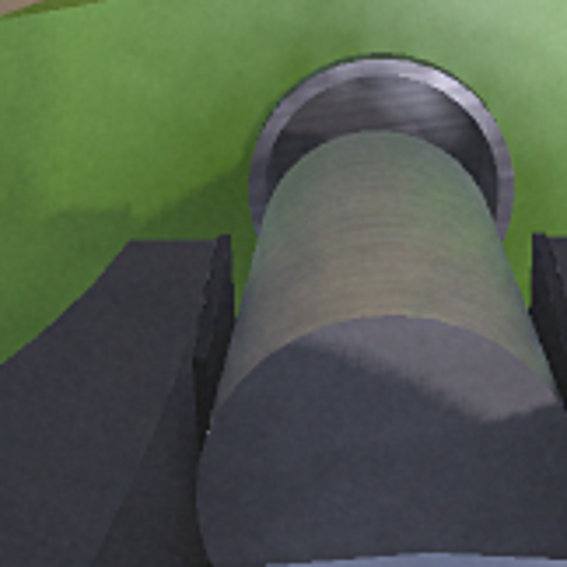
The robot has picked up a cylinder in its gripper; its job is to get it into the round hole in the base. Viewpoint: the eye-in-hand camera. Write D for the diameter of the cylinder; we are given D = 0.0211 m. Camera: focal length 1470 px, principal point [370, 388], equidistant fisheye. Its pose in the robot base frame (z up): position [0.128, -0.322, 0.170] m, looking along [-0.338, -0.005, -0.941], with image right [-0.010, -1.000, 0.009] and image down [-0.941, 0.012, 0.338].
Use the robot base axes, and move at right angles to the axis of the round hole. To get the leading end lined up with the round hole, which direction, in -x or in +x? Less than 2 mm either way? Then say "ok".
+x
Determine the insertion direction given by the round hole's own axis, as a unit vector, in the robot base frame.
[0.00, 0.00, -1.00]
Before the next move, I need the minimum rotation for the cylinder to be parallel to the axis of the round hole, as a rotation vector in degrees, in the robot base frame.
[0, 0, 0]
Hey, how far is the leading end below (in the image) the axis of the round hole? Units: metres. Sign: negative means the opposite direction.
0.0026
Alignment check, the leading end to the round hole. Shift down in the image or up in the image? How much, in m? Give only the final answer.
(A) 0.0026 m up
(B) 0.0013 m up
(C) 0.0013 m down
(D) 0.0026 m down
A
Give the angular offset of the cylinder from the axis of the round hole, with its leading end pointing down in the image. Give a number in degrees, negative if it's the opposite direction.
0.0
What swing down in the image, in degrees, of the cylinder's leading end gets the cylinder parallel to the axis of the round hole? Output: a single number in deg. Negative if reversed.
0.0
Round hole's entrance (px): [381, 191]
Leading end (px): [377, 246]
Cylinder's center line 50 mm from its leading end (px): [388, 459]
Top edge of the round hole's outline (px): [381, 74]
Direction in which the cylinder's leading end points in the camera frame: [-0.01, -0.34, 0.94]
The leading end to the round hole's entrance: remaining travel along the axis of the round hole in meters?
Can't tell exactly from nearly end-on: about 0.0090 to 0.0240 m. A side view would help.
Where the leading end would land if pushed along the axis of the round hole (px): [375, 217]
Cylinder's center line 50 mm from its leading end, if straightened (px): [388, 459]
